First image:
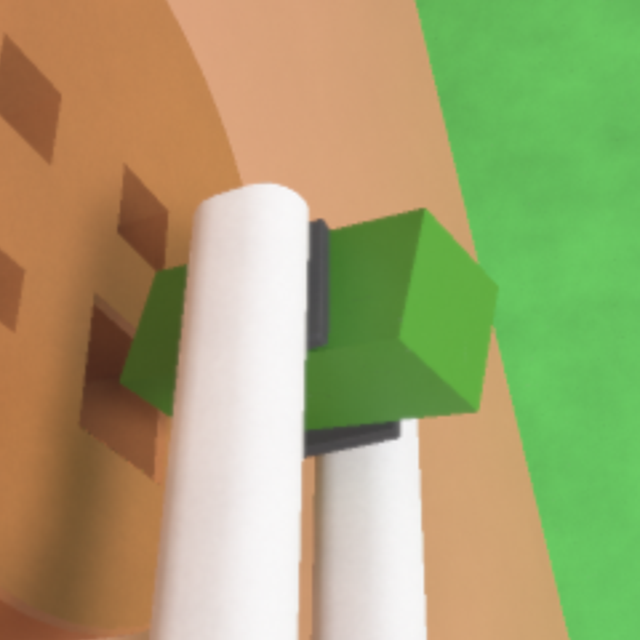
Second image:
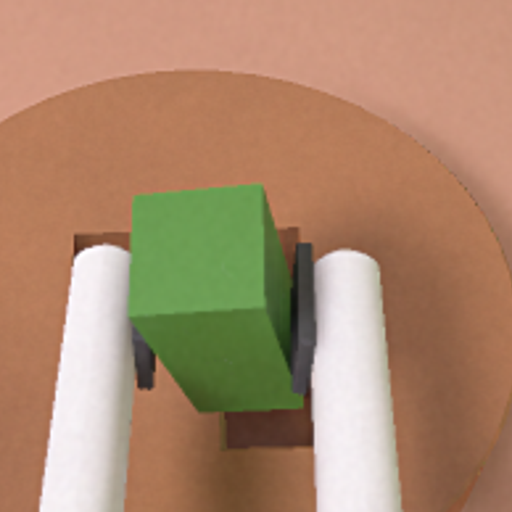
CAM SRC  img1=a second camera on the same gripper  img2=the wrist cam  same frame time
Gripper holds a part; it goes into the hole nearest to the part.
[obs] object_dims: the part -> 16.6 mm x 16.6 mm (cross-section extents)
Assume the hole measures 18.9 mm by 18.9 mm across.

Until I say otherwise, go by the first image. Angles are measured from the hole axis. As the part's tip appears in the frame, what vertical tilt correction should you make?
Tip tilted down

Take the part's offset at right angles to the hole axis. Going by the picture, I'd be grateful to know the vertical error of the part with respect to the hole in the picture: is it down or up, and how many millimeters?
Up, 2.8 mm

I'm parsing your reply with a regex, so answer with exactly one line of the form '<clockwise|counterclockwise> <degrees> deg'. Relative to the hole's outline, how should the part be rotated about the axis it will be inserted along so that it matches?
counterclockwise 4 deg

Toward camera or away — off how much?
4.7 mm toward the camera.

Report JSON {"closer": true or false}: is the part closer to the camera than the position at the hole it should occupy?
{"closer": true}

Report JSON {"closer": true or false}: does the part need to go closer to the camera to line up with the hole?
{"closer": false}

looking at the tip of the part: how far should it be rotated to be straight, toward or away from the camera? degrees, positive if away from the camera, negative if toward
-17°

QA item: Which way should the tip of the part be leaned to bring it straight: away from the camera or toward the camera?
The tip should be leaned 17° toward the camera.
